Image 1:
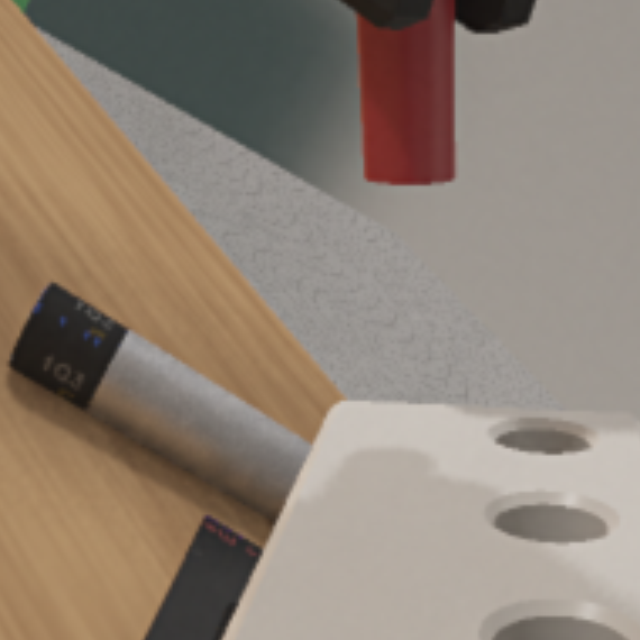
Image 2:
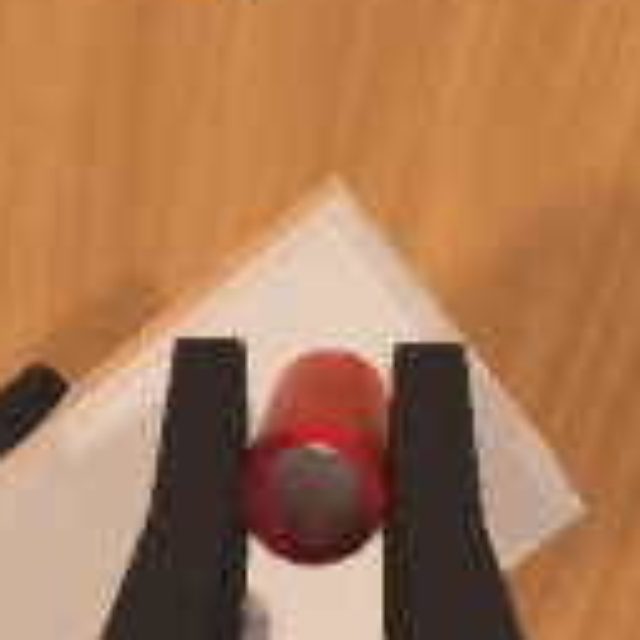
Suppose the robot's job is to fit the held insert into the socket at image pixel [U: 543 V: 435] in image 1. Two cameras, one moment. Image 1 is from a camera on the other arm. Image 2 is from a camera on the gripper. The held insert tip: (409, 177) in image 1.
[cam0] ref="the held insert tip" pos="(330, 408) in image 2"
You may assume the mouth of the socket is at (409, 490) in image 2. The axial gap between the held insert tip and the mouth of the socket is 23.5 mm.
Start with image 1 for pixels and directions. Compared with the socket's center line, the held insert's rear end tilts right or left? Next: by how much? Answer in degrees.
Left, 2°

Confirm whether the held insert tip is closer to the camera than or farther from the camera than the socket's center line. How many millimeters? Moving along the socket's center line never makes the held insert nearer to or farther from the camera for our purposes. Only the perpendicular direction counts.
Farther, 3 mm

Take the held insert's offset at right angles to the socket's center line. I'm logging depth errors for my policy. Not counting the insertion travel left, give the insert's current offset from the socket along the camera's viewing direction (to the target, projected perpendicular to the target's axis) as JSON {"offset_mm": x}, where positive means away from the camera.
{"offset_mm": 3}
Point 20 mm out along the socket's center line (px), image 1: (559, 228)
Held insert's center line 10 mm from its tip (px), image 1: (406, 53)
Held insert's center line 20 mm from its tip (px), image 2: (315, 482)
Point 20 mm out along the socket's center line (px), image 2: (422, 561)
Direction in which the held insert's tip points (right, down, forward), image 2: [0.07, -0.32, 0.94]
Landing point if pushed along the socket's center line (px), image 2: (329, 347)
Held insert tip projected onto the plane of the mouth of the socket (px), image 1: (408, 422)

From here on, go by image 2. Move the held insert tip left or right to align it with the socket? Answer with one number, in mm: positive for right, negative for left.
7

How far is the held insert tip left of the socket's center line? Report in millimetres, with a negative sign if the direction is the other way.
7
